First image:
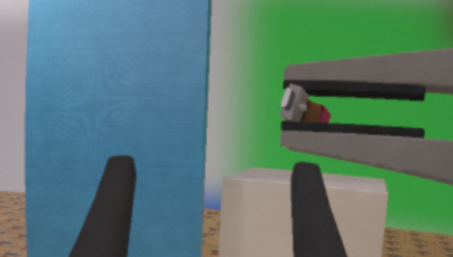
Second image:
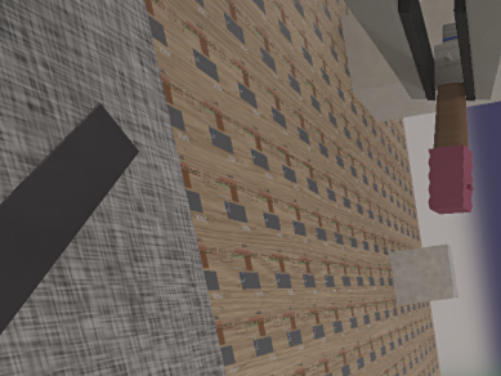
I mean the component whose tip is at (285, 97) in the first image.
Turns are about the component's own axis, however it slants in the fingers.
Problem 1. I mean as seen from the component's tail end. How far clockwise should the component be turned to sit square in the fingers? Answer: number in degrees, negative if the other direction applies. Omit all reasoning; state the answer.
16.3

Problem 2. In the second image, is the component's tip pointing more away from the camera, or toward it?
away

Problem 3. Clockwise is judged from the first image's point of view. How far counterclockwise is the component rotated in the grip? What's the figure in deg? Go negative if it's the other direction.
-16.3

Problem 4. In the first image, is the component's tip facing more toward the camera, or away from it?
toward

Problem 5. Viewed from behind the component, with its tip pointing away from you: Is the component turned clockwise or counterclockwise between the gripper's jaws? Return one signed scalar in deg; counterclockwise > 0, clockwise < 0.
16.3

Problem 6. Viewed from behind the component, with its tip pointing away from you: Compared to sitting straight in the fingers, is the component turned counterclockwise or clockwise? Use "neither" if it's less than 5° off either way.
counterclockwise
